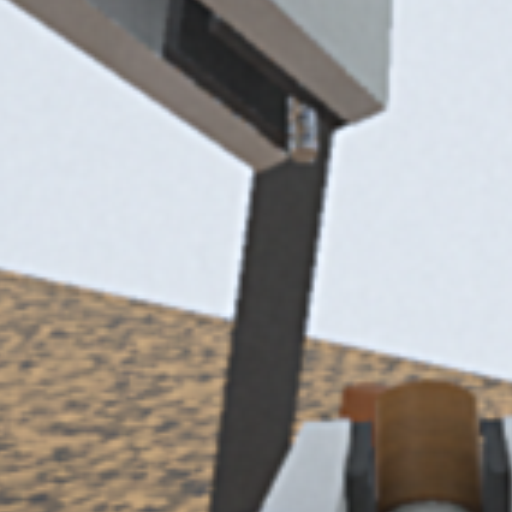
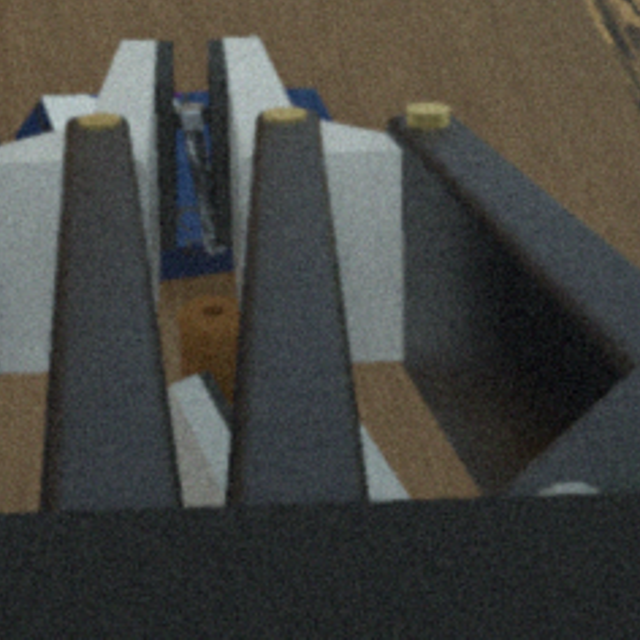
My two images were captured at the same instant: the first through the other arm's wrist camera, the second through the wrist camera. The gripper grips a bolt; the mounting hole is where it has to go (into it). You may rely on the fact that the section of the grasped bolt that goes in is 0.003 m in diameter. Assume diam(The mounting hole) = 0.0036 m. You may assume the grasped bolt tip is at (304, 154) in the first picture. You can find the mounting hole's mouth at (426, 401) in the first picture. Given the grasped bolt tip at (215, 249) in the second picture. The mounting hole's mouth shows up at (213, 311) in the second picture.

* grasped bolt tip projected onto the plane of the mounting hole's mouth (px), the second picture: (219, 386)
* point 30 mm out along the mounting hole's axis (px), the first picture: (419, 178)
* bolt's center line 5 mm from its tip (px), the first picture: (302, 122)
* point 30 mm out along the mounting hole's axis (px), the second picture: (208, 139)
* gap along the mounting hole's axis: 21.9 mm

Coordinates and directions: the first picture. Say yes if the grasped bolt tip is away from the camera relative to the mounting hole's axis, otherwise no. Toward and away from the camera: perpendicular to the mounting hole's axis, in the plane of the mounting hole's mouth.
no

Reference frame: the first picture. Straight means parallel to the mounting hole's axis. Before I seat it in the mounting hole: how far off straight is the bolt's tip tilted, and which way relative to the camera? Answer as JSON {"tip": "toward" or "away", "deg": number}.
{"tip": "toward", "deg": 10}
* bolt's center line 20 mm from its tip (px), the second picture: (189, 115)

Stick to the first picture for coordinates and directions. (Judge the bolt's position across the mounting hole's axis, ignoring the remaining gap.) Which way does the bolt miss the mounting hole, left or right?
left

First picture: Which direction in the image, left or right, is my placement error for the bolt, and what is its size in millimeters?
Left, 13.2 mm
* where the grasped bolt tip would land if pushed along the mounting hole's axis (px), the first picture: (302, 329)
